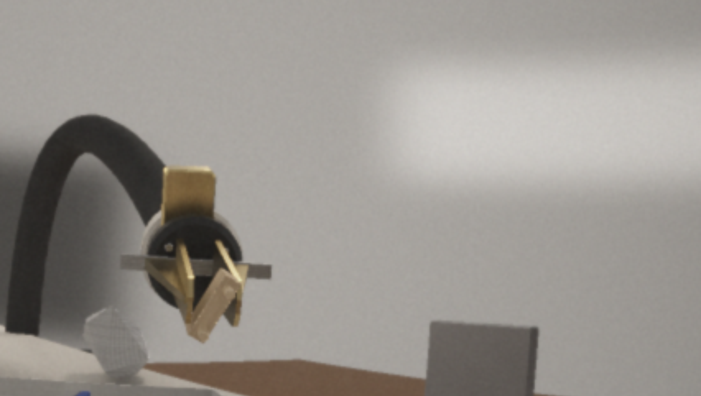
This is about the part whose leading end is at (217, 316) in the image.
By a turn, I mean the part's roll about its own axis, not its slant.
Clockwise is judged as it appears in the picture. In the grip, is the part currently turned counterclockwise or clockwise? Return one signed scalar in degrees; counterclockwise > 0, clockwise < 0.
-27
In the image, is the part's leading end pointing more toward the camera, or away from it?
toward
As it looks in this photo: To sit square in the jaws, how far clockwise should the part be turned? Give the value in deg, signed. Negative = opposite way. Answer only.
-27
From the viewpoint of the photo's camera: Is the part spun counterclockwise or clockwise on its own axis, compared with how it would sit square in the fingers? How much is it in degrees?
clockwise, 27°
